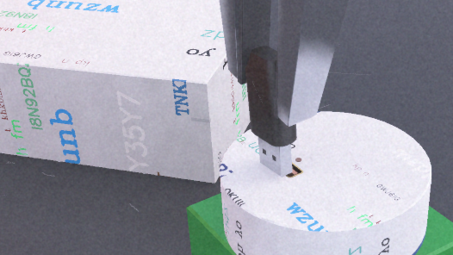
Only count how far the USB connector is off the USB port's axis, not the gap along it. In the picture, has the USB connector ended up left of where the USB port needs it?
Yes
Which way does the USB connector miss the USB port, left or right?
left
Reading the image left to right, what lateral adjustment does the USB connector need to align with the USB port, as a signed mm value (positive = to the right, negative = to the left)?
+2.9 mm
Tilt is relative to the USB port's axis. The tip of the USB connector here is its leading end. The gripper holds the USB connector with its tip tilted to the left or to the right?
The tip is tilted to the right.
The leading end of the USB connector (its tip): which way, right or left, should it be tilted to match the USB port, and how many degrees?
Left, 2°
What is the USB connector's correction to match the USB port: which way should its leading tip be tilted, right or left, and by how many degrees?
Left, 2 degrees
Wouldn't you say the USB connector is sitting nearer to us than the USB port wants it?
Yes
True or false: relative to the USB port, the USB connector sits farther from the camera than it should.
False
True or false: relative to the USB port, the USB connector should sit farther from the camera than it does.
True
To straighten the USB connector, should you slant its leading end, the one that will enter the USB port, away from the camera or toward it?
away
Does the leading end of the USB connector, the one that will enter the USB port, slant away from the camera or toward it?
toward
